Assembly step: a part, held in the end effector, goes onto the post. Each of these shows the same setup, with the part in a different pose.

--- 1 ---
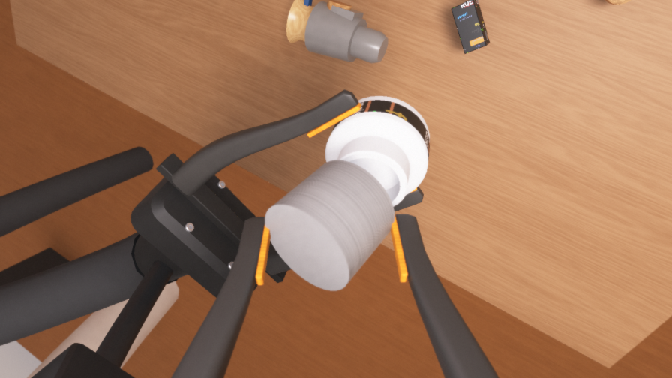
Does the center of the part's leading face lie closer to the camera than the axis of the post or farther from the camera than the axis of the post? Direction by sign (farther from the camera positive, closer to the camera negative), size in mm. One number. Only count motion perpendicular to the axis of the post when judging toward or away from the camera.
2
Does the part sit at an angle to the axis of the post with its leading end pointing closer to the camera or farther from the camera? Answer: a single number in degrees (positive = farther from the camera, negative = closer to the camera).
-4.9
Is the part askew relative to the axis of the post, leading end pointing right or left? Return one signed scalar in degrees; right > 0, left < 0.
21.5
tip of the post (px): (368, 184)

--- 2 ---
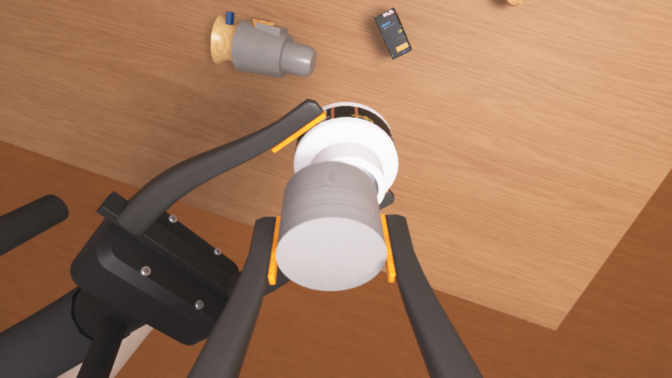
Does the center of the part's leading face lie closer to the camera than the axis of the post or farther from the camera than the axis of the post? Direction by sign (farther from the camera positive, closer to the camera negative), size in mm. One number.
2
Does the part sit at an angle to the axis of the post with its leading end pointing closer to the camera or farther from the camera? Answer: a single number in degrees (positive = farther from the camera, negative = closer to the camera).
-1.9
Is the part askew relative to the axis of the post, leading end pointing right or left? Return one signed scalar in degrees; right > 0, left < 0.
-1.4
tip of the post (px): (346, 190)

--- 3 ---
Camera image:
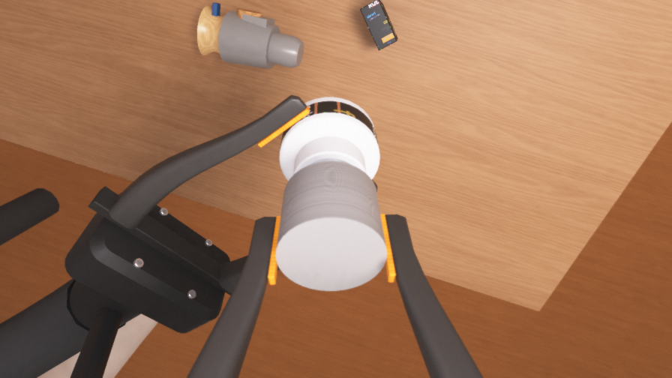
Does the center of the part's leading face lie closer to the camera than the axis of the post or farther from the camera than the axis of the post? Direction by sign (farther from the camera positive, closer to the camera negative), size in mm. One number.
0
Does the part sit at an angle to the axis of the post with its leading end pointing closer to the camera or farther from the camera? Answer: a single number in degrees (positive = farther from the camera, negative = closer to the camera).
0.0
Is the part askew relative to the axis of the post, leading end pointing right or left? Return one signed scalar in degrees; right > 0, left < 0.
0.0
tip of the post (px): (330, 183)

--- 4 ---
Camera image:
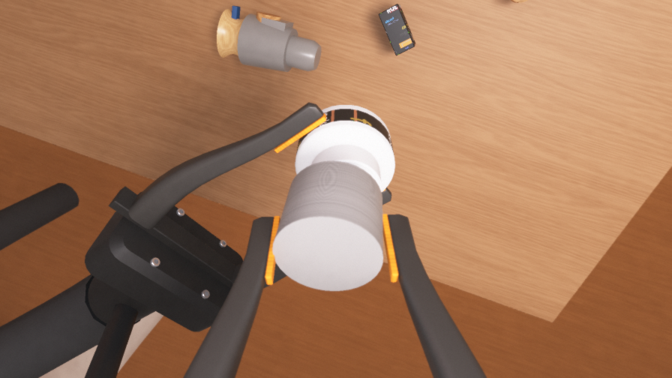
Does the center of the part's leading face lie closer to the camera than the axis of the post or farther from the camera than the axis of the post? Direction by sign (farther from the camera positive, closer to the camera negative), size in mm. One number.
-3
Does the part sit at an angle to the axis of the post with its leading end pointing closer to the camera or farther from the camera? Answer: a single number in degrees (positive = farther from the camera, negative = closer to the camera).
0.1
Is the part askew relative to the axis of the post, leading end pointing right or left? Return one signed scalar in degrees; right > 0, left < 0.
4.0
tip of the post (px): (344, 190)

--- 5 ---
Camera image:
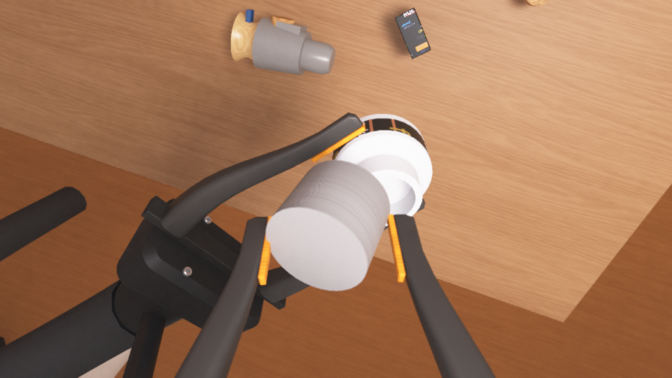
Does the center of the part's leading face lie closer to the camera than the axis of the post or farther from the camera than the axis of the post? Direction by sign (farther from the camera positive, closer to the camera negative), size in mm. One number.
-8
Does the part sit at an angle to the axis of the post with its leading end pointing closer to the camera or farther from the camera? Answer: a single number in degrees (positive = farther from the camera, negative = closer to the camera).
5.3
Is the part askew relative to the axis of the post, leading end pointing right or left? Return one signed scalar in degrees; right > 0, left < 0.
19.9
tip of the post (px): (385, 200)

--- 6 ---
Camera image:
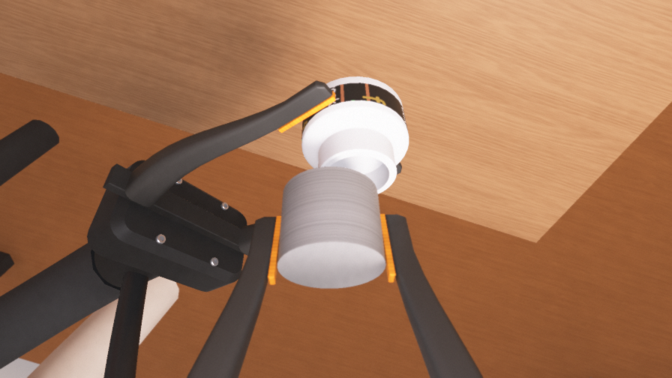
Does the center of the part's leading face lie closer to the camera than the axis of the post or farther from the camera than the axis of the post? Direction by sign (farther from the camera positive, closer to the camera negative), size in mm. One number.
2
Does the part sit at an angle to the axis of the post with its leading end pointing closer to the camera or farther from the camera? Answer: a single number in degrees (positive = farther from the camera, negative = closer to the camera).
0.0
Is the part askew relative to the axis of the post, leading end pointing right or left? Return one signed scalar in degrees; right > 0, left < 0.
0.0
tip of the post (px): (357, 177)

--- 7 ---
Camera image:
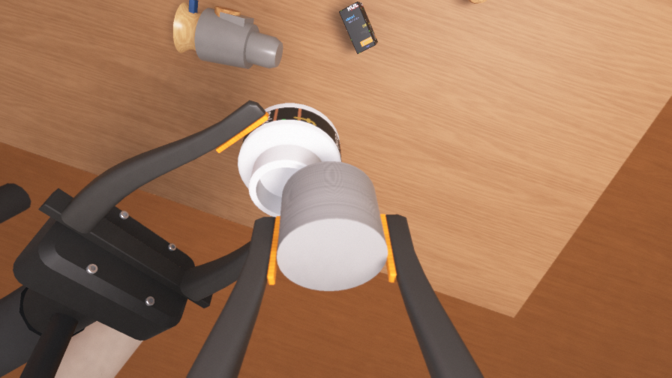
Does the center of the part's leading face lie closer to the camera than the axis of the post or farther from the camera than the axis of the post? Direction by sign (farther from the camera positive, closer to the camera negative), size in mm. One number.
-1
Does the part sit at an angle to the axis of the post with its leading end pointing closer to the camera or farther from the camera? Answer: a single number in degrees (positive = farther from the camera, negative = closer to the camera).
-0.4
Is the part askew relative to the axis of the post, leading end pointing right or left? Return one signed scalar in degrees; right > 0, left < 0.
-1.5
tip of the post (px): (287, 192)

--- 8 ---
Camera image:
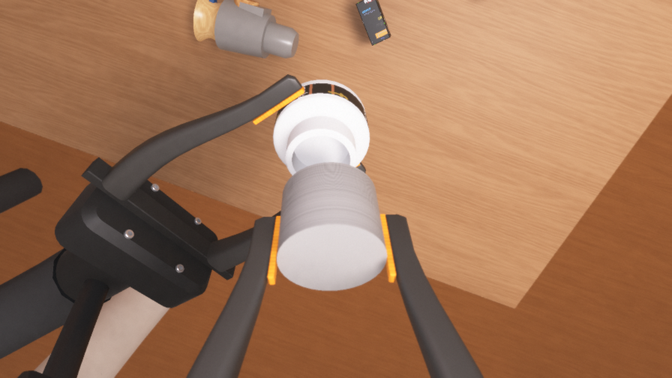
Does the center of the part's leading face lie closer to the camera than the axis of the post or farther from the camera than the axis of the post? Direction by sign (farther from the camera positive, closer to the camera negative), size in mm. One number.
3
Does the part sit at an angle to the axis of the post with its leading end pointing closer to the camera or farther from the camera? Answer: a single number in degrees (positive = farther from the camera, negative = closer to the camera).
-3.9
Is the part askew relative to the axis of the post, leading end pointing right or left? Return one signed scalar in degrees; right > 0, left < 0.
-1.2
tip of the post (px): (321, 161)
